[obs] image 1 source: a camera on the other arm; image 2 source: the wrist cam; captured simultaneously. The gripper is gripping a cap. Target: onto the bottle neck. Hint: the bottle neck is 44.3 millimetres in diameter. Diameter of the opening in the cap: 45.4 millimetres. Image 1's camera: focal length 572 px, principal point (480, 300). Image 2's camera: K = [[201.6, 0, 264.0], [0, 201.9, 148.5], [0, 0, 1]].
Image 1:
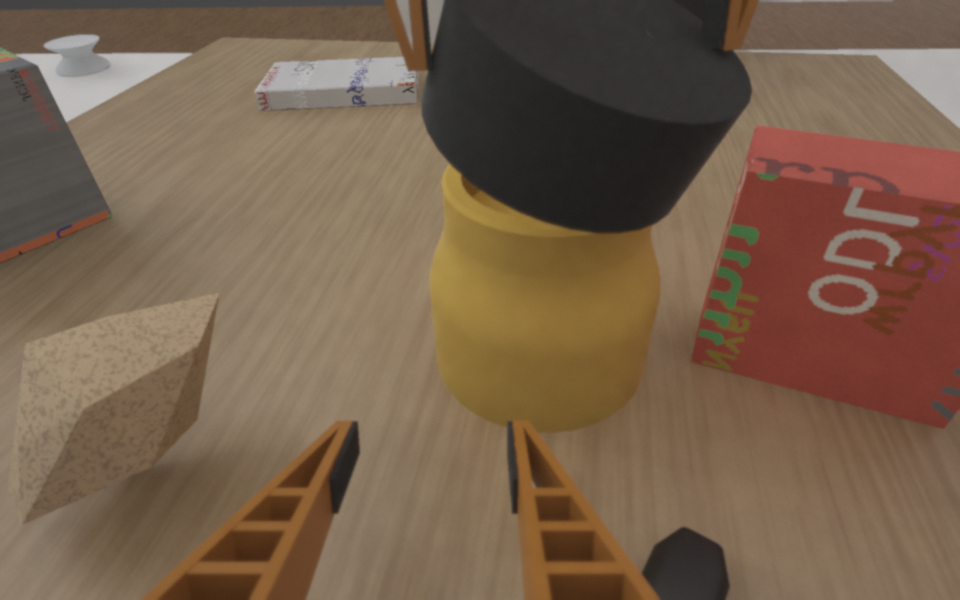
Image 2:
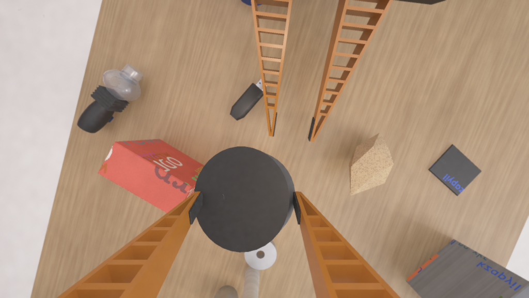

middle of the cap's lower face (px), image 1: (554, 135)
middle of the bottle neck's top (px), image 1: (548, 174)
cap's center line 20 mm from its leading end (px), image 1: (603, 28)
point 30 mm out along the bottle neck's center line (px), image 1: (557, 15)
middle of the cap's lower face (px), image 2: (252, 194)
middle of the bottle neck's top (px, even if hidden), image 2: (251, 202)
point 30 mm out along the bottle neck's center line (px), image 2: (247, 223)
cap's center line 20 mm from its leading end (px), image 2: (238, 197)
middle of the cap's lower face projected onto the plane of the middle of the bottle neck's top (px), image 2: (253, 188)
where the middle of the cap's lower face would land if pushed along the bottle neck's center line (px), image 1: (551, 196)
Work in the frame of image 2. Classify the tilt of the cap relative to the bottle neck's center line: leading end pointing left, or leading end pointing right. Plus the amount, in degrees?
right, 18°
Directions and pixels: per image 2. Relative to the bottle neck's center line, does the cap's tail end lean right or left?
left
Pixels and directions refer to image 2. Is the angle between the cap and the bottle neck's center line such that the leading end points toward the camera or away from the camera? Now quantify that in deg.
away, 10°
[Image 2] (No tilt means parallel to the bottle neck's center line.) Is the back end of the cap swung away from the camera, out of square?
No
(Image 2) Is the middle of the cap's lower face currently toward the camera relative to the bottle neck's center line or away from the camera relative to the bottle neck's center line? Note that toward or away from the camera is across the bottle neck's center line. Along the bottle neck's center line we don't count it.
toward
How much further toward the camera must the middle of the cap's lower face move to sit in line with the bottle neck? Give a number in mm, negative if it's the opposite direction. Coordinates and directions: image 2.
-9.2
